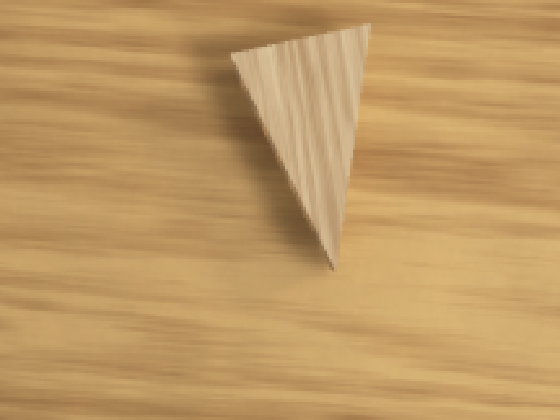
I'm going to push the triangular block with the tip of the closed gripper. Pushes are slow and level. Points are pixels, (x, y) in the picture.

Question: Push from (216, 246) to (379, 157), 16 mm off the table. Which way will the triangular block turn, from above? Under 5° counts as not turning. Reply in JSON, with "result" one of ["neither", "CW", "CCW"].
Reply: {"result": "CCW"}
